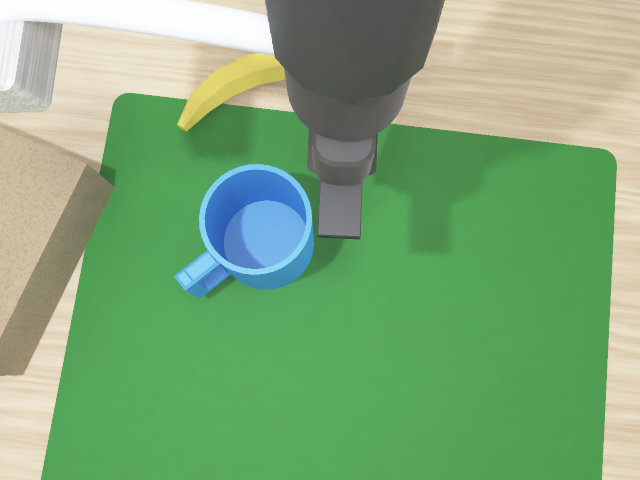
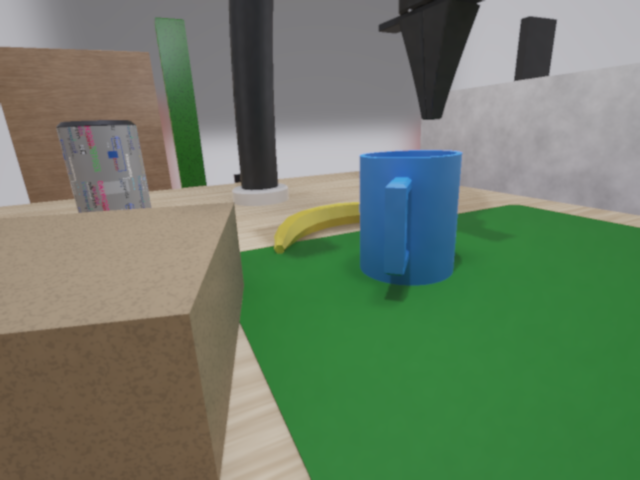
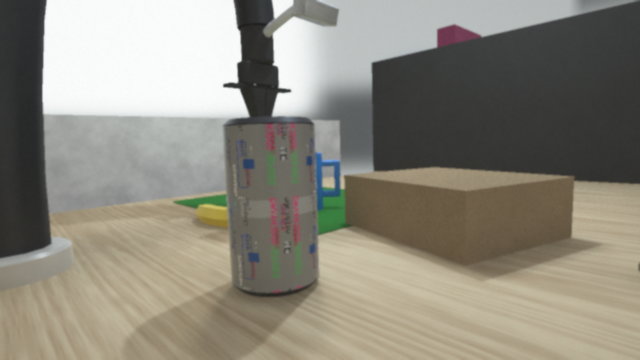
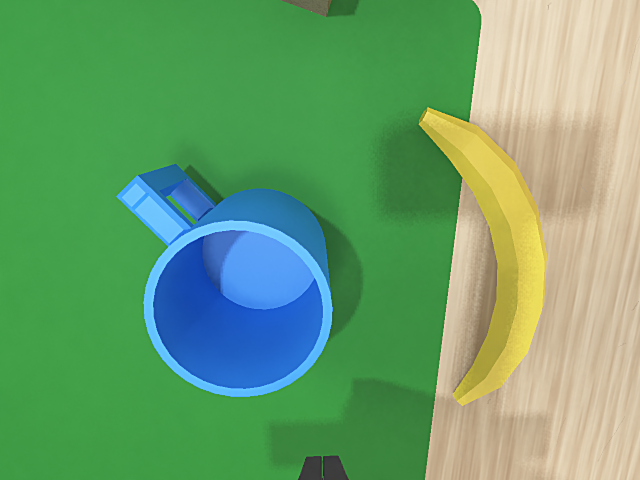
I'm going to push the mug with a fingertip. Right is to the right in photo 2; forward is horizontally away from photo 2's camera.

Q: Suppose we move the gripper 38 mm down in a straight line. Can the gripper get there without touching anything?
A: Yes
